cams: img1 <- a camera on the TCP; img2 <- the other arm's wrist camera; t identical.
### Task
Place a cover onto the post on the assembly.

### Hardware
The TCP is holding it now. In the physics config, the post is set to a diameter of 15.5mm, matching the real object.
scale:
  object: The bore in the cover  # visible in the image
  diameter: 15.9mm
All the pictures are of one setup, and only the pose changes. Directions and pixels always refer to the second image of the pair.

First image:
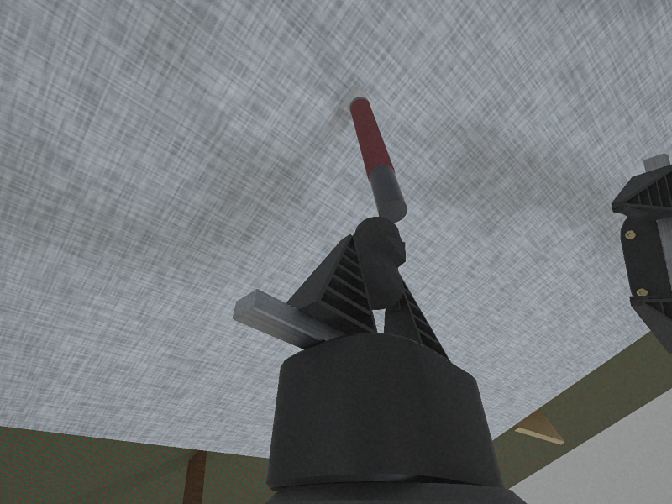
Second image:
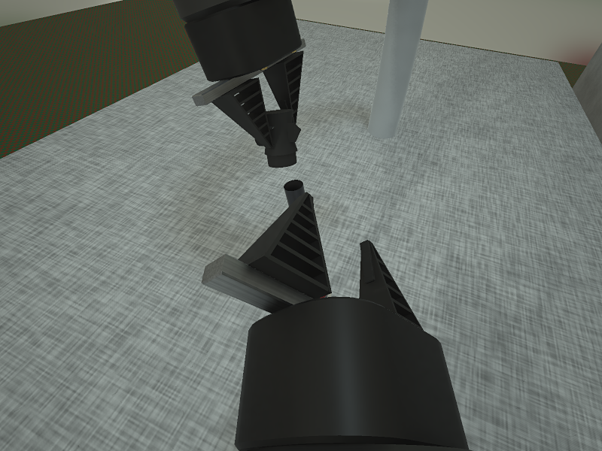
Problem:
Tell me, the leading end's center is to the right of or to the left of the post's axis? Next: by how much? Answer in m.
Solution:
Left, 0.0041 m
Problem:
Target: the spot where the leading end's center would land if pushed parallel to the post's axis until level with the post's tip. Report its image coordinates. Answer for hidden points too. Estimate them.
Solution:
(286, 179)
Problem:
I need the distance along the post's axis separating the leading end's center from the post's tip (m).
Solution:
0.0148 m

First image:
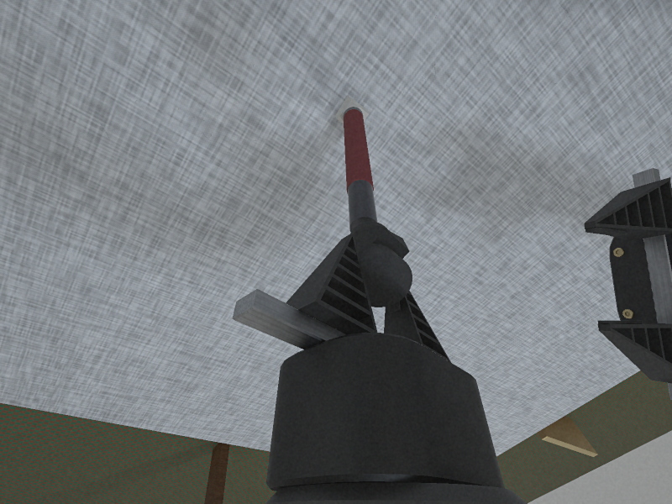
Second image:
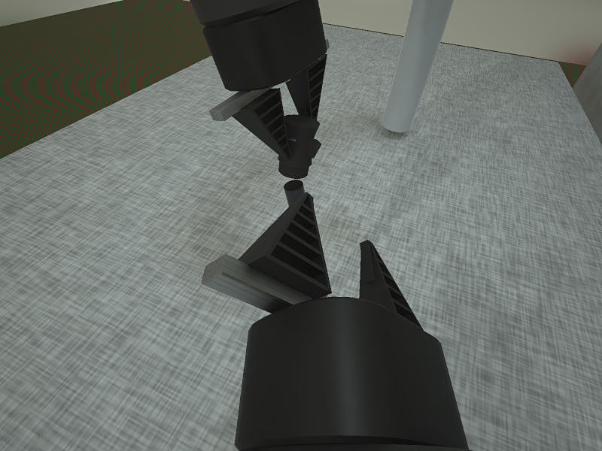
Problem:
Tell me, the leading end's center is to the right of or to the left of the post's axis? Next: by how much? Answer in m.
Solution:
Right, 0.0022 m
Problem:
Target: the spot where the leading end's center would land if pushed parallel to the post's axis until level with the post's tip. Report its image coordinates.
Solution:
(296, 185)
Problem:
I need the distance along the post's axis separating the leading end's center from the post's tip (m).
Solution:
0.0129 m

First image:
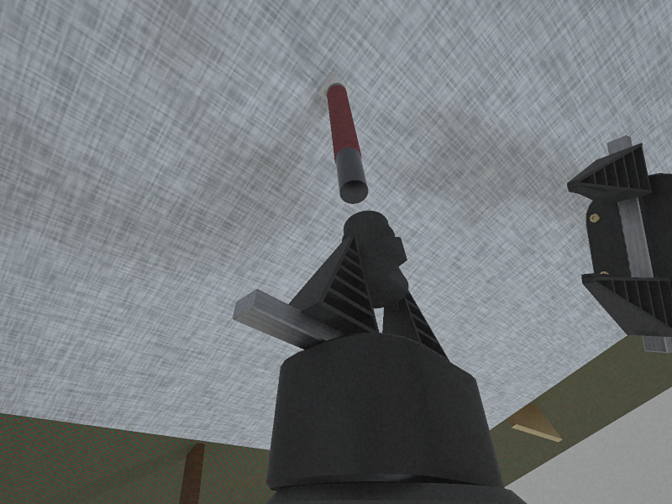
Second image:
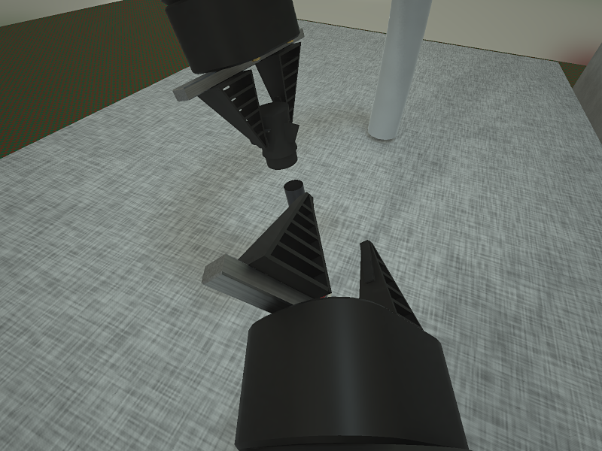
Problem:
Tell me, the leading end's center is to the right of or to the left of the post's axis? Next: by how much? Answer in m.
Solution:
Left, 0.0037 m
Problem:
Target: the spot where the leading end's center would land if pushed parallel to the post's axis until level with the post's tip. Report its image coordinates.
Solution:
(289, 189)
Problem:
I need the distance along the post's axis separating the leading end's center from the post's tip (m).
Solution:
0.0242 m

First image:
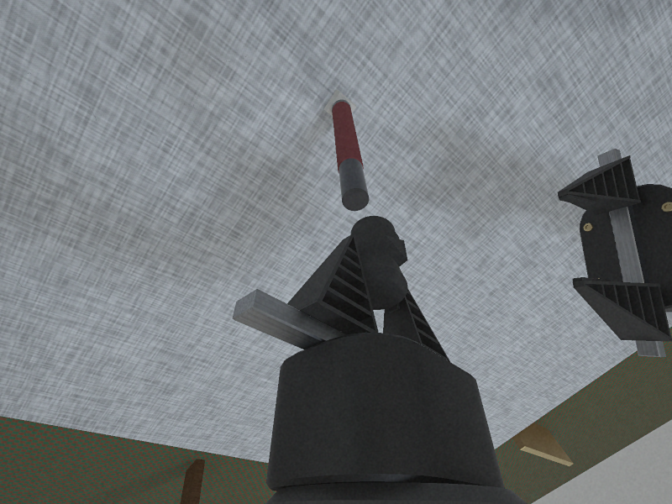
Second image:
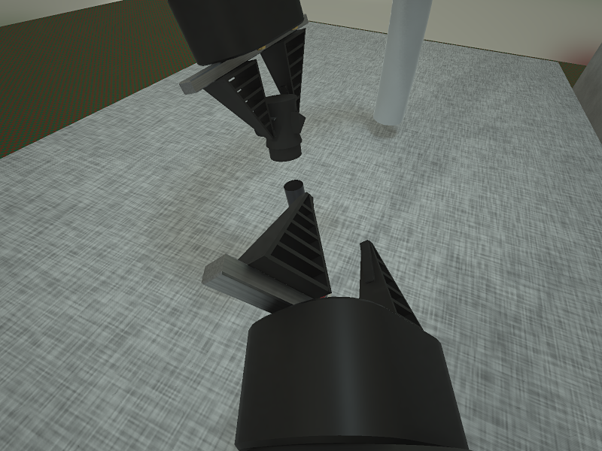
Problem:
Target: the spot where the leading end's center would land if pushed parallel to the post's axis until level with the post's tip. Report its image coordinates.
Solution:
(294, 189)
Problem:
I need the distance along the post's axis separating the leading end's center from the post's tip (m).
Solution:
0.0294 m

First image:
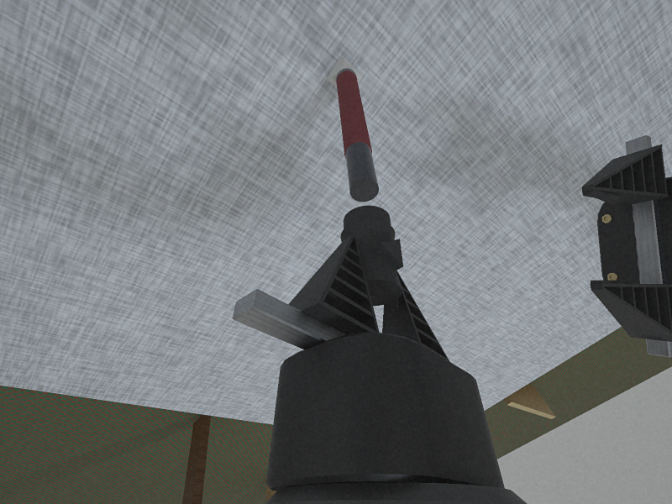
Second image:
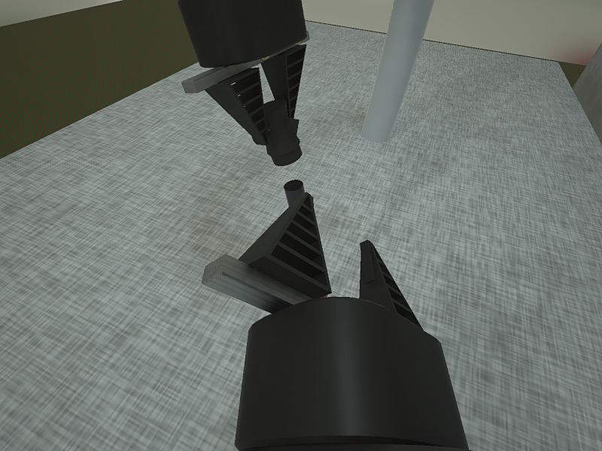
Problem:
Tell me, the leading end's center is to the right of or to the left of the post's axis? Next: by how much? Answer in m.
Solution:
Right, 0.0008 m
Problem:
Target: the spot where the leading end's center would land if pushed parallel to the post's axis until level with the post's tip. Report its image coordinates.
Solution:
(294, 184)
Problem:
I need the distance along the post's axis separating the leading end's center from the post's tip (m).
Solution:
0.0234 m

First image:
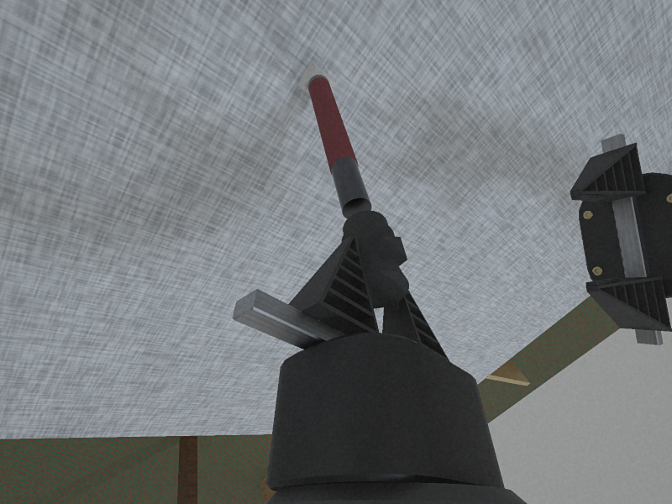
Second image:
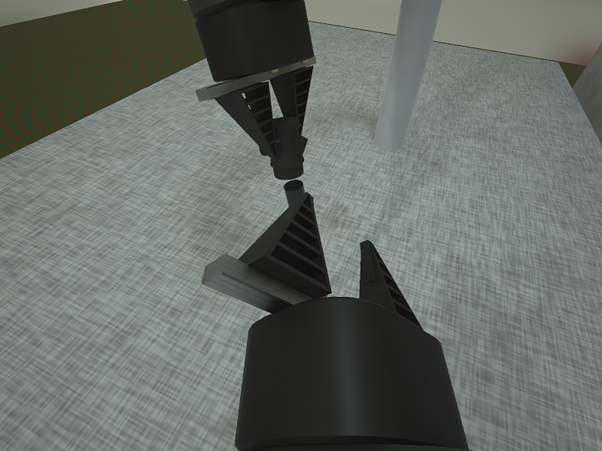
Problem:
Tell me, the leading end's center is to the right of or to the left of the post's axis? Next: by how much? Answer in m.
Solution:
Left, 0.0011 m
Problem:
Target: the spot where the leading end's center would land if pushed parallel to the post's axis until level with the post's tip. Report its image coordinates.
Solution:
(292, 186)
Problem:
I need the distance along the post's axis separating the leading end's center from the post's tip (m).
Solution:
0.0121 m
